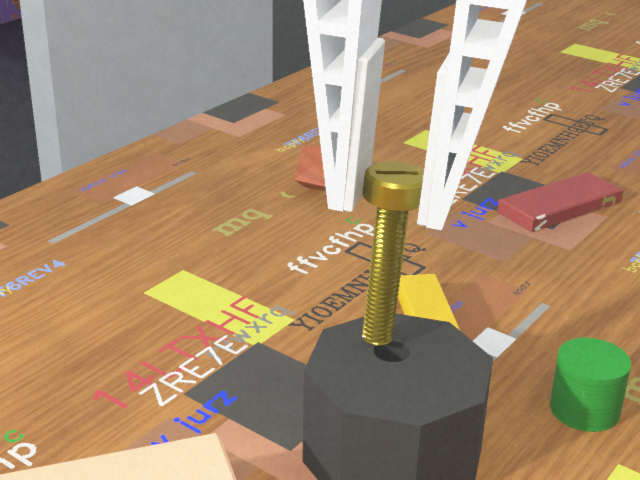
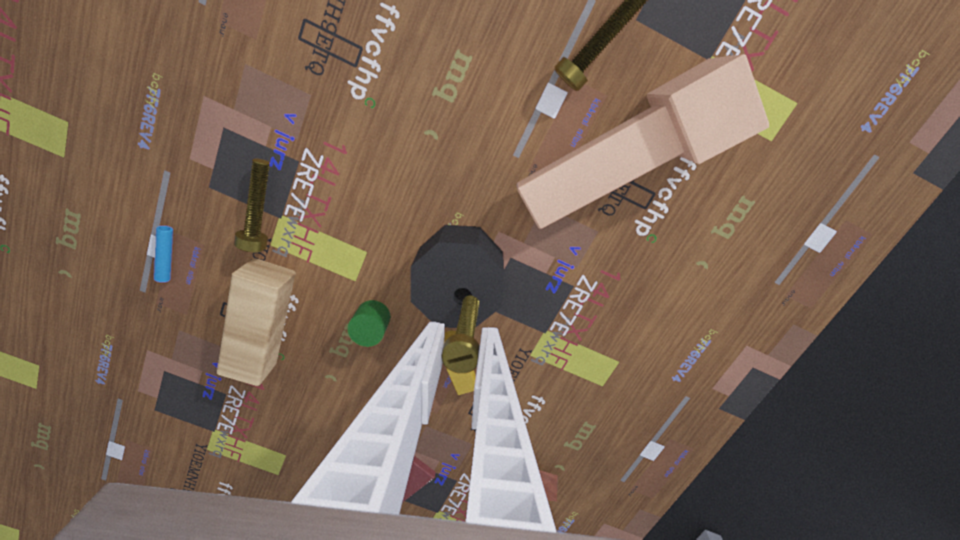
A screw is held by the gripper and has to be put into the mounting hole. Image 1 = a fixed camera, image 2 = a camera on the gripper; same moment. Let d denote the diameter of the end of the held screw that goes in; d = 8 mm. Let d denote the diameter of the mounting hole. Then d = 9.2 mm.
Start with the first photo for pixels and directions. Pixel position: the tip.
(377, 337)

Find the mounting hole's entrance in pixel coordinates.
(391, 351)

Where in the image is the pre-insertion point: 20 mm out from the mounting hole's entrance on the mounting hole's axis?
(396, 283)

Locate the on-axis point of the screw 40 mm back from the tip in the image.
(394, 194)

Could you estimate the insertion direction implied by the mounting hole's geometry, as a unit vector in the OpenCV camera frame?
[-0.02, 0.87, 0.49]

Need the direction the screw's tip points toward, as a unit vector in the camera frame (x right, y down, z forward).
[-0.08, 0.89, 0.45]

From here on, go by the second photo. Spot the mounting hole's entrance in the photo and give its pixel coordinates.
(462, 296)

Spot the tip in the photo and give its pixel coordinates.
(471, 302)

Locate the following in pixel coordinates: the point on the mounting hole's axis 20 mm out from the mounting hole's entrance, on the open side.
(459, 315)

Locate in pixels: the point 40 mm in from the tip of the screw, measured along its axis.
(461, 350)

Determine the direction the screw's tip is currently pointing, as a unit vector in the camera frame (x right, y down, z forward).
[0.08, -0.42, 0.91]

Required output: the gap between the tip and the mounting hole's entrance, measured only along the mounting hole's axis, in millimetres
2.1 mm

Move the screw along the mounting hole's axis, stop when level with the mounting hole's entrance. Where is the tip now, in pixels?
(471, 300)

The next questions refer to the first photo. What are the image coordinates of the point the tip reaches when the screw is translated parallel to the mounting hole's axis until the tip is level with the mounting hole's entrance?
(376, 344)

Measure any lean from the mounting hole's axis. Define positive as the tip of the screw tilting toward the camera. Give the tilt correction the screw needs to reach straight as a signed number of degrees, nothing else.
-3

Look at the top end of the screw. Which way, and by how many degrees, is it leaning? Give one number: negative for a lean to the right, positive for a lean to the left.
-3°

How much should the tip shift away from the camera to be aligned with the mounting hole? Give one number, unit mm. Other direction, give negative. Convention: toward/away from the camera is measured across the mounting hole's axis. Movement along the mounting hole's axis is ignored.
-2.5

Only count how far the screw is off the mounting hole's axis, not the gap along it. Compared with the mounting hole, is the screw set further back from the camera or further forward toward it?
Further back

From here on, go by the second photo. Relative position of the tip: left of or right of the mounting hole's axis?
Right
